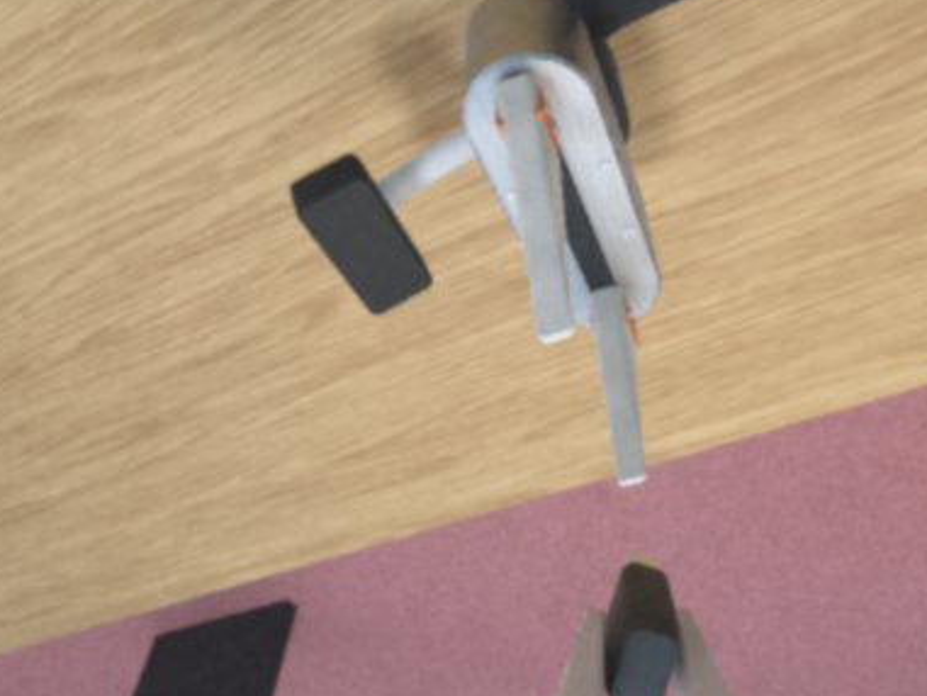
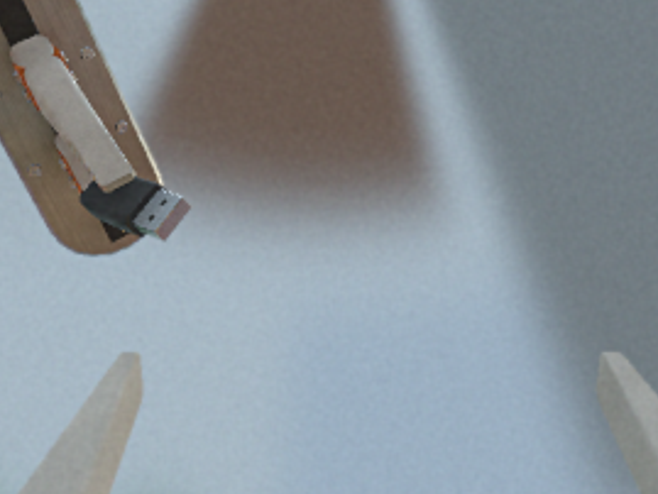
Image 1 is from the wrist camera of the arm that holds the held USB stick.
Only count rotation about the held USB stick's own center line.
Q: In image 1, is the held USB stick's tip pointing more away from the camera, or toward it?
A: away
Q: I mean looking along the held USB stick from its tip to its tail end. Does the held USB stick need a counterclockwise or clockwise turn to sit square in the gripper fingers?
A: clockwise
